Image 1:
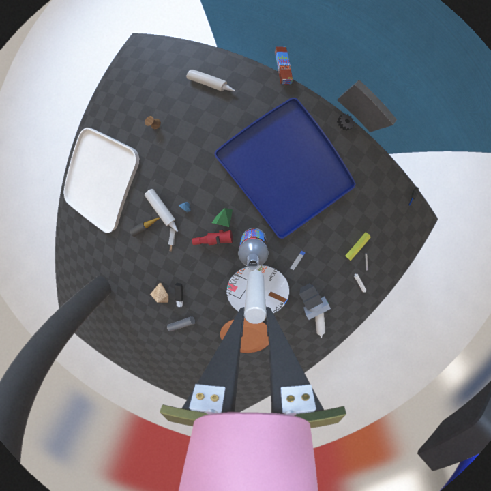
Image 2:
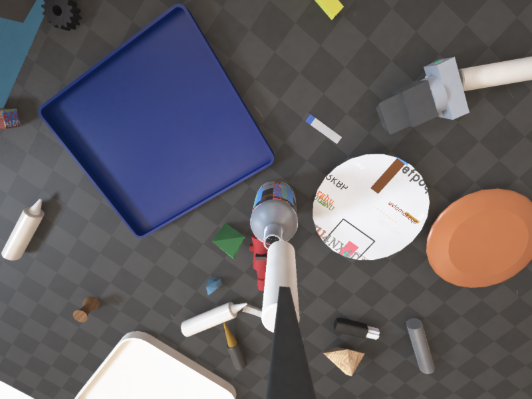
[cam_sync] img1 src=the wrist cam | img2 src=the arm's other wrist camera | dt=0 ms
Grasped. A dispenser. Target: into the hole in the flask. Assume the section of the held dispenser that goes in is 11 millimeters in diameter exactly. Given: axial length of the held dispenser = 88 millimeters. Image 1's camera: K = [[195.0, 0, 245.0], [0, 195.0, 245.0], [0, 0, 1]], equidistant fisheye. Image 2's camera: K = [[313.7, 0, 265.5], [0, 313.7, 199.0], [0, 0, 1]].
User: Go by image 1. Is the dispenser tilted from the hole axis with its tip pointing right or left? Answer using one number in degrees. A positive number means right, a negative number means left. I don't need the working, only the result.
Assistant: 0
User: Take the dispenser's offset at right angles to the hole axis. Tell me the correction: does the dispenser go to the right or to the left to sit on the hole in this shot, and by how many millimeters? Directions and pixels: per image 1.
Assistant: To the left, 3.7 millimeters
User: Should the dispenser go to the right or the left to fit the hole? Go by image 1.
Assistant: It should go to the left.
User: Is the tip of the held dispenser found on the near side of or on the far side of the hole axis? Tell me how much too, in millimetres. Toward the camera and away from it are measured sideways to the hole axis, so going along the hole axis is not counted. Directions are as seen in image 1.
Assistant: far side, 6.3 mm
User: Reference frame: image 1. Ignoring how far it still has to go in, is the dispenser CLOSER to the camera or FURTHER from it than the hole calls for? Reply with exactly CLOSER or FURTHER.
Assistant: FURTHER
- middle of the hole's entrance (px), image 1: (252, 265)
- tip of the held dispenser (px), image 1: (255, 269)
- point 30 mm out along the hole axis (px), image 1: (252, 276)
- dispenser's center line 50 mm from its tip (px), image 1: (255, 292)
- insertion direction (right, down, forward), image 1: [0.05, -0.34, 0.94]
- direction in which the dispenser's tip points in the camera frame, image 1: [0.05, -0.34, 0.94]
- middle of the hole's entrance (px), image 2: (272, 242)
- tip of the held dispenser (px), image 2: (281, 239)
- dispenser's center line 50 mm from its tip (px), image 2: (281, 277)
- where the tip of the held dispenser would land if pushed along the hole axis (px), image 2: (281, 239)
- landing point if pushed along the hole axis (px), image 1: (255, 269)
